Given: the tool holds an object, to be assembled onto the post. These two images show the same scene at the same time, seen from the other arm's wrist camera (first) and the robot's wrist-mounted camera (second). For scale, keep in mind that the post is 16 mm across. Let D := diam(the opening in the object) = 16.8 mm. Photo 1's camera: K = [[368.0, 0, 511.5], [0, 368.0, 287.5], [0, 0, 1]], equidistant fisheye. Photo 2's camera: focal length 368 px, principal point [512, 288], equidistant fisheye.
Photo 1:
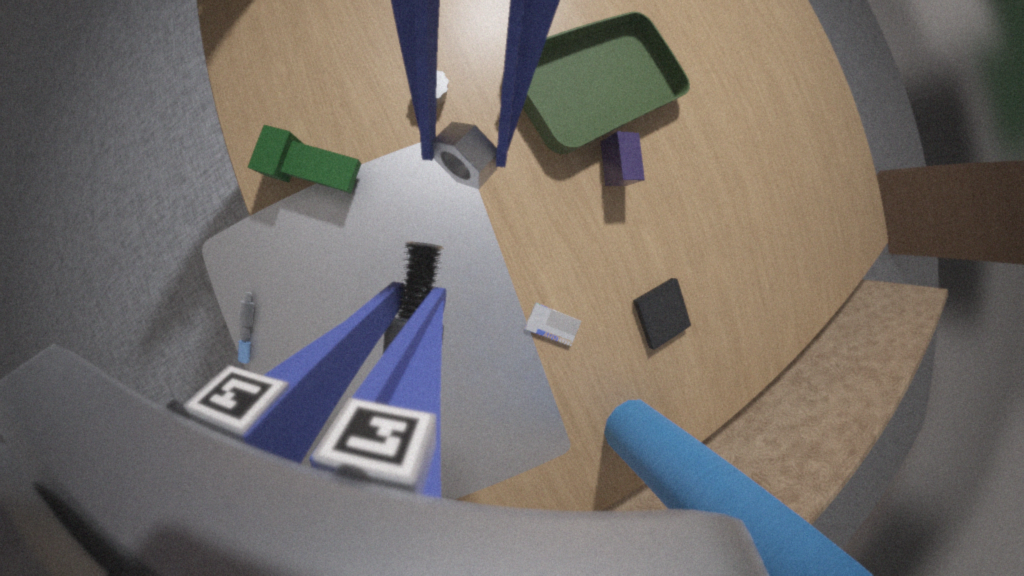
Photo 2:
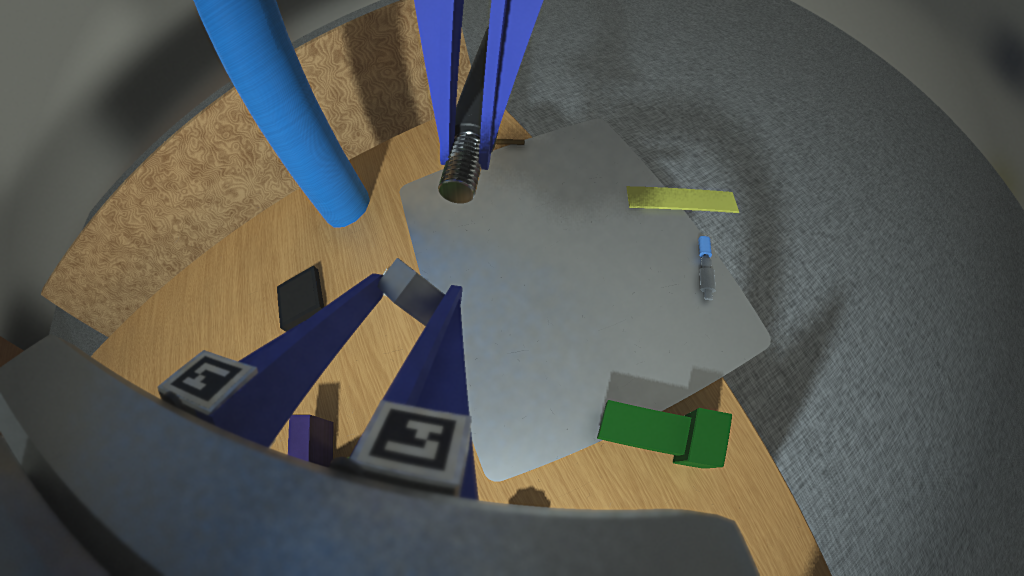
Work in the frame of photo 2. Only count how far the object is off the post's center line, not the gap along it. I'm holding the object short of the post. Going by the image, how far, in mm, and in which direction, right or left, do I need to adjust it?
3 mm, right

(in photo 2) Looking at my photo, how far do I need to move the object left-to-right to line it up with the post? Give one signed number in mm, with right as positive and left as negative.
+3 mm

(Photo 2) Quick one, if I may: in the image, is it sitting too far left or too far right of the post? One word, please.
left

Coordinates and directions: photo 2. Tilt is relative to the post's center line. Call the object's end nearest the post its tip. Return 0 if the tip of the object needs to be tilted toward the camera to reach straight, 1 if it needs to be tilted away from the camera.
1

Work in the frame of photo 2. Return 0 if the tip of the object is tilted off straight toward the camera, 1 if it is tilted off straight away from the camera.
0

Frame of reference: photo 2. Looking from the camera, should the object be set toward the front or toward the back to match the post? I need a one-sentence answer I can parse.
It should be set toward the front.

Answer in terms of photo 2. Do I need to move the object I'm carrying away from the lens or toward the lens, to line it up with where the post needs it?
I need to move it toward the lens.

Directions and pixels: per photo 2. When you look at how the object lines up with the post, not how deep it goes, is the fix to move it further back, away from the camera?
No

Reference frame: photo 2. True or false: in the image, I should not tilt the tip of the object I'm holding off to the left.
False

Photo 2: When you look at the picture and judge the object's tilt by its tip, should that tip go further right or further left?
The tip should go further left.
